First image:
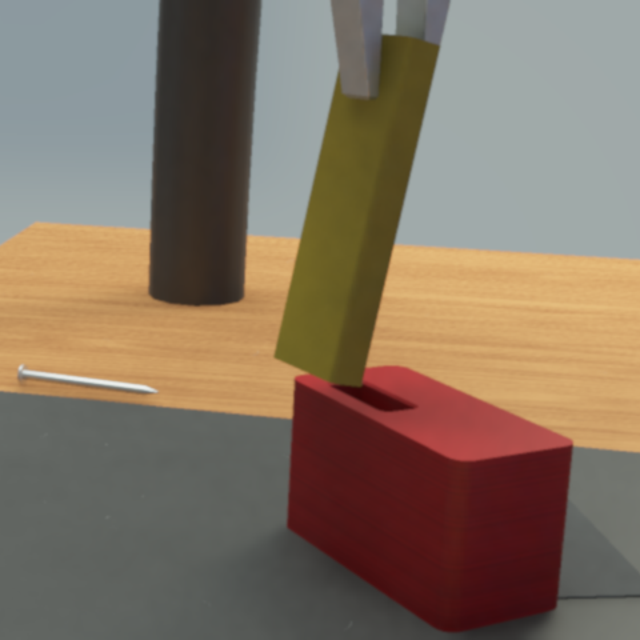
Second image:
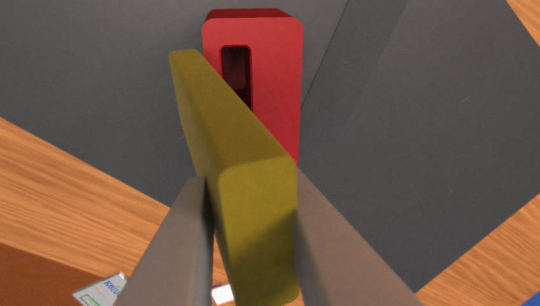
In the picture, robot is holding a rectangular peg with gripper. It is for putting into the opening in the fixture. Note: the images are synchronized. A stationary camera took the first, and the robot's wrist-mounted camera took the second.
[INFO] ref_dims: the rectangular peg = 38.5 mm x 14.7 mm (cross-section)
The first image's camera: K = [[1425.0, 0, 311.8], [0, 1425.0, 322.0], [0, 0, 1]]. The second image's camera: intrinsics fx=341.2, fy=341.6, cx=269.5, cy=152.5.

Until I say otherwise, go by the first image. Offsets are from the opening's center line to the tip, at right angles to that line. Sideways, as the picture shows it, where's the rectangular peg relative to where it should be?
Too far left
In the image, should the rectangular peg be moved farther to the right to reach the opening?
Yes
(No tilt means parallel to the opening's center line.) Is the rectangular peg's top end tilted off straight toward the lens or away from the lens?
Away from the lens, 7 degrees.
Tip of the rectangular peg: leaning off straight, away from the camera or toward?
Toward
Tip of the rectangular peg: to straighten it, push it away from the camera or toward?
Away
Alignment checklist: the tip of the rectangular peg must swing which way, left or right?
right
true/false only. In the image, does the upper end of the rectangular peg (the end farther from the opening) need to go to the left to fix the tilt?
true
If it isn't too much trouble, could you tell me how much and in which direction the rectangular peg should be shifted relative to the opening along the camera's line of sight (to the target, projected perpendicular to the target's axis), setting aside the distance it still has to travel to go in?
12 mm away from the camera
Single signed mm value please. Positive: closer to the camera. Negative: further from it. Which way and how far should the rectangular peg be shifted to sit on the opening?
-12
